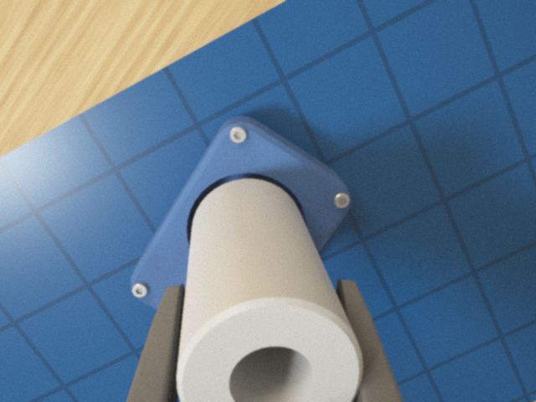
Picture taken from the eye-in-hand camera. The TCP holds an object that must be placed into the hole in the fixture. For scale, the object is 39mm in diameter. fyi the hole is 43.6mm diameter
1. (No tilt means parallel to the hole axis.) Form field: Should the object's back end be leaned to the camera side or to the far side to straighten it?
The back end should be leaned 3° to the camera side.
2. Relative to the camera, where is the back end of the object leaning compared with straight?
Away from the camera
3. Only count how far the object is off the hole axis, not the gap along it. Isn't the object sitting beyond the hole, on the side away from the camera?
No
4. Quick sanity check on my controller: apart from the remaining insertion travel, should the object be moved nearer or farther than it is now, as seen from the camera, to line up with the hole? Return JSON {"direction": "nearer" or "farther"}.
{"direction": "farther"}
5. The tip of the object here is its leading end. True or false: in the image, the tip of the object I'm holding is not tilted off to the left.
False
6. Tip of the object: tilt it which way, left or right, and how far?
3° to the right
